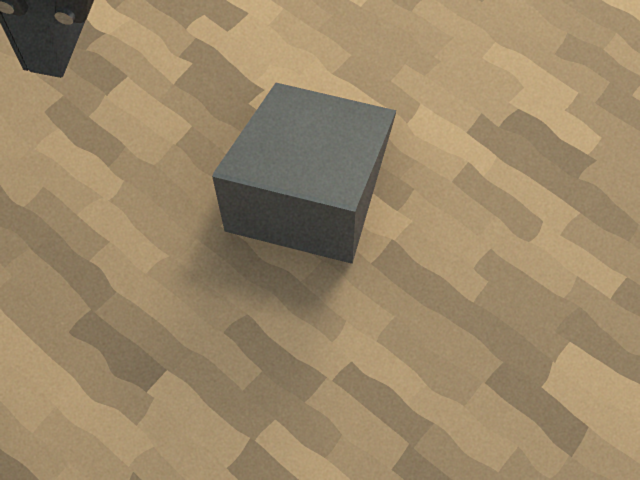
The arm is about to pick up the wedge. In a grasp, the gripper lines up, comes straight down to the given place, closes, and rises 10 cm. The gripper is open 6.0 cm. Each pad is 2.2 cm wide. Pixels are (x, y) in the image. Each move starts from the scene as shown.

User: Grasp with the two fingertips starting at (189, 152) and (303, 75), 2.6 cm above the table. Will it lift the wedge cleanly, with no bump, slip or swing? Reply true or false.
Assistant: false

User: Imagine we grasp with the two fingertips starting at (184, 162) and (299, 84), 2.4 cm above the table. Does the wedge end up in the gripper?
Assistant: No.
